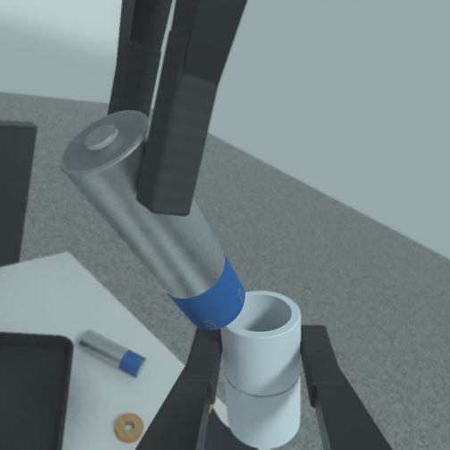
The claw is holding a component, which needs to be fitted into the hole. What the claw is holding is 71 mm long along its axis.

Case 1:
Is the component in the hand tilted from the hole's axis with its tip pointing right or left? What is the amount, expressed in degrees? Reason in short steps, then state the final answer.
Tip at (215, 300)
50 mm back along its center line: (146, 202)
If it were straight, that would be at (203, 153)
The difference has a component of 50.1 px left
At about 3.7 px/mm, that's 50.1 / 3.7 = 13.5 mm
Its rear end leans asin(13.5 / 50) = 16° that way, so its tip points right
Answer: Right, 16 degrees
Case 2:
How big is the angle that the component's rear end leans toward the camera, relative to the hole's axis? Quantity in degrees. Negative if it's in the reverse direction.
27
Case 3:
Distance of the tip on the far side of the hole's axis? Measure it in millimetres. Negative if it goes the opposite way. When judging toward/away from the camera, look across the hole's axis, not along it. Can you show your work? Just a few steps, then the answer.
Tip at (215, 300), hole at (259, 311)
Gap along the axis ≈ 8.6 mm
Pushed straight in, it lands at (217, 322)
Its miss has a component of 8.7 px toward the camera
Scale that way ≈ 1.71 px/mm
Offset = 8.7 / 1.71 = 5.1 mm
Answer: -5.1
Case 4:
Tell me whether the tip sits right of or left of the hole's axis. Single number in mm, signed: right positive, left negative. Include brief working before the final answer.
Tip at (215, 300), hole at (259, 311)
Gap along the axis ≈ 8.6 mm
Pushed straight in, it lands at (217, 322)
Its miss has a component of 42.9 px left
Scale that way ≈ 2.87 px/mm
Offset = 42.9 / 2.87 = 14.9 mm
Answer: -14.9
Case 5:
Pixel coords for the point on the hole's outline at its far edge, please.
(257, 294)
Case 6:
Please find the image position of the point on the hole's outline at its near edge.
(262, 331)
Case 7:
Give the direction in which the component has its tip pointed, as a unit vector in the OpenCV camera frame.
[0.33, 0.65, 0.69]
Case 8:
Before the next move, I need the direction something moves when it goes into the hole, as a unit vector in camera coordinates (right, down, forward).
[0.06, 0.94, 0.33]
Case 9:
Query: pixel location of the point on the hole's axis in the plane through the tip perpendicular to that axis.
(258, 290)
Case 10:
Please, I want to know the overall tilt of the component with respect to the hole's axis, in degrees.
31 degrees
